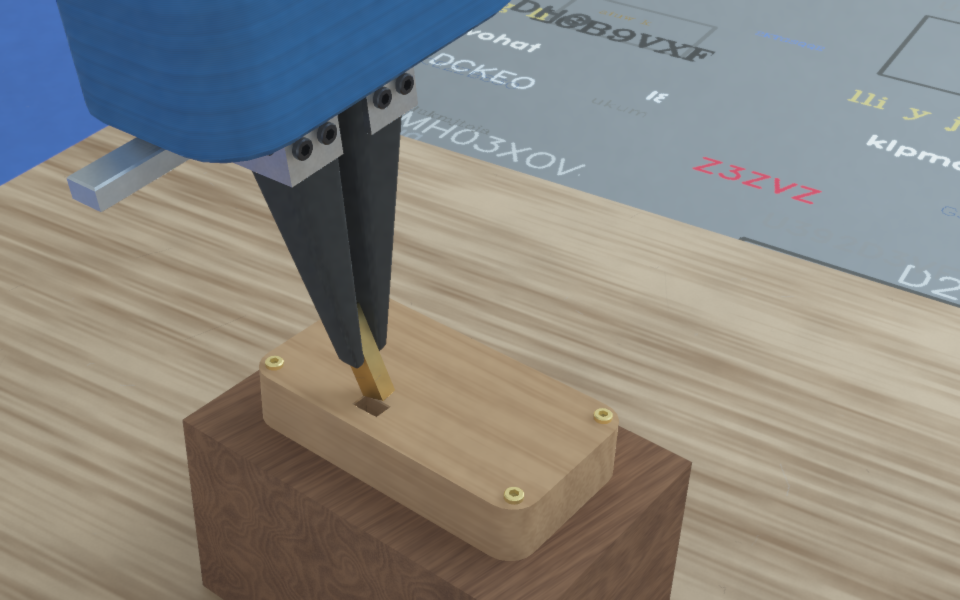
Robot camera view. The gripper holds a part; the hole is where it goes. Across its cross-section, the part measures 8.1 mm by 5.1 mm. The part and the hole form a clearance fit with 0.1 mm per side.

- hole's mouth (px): (371, 405)
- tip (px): (379, 394)
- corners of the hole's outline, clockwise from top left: (353, 403), (366, 394), (389, 406), (376, 416)
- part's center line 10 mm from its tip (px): (367, 365)
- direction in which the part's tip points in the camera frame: [0.30, 0.82, 0.48]
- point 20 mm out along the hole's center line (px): (370, 347)
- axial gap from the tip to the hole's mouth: 1.5 mm
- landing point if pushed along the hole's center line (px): (379, 398)
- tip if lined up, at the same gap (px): (371, 401)
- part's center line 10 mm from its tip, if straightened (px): (379, 365)
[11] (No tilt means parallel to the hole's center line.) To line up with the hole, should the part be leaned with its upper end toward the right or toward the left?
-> Its upper end should be leaned toward the right.
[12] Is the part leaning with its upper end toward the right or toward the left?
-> Its upper end is leaning toward the left.
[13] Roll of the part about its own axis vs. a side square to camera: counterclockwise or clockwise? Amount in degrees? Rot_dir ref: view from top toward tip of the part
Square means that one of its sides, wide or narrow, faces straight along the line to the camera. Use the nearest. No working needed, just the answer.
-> counterclockwise, 34°
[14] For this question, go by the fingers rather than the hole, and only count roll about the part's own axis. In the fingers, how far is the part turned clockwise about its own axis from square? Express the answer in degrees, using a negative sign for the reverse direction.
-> 0
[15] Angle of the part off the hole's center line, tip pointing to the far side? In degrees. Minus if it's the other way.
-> -6
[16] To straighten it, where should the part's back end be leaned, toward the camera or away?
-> It should be leaned toward the camera.
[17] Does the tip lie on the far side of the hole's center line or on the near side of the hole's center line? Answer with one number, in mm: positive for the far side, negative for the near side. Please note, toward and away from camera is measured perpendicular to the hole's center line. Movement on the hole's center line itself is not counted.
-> 2.9
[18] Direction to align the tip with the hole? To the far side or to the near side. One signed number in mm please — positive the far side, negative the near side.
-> -2.9
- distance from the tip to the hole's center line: 3.8 mm
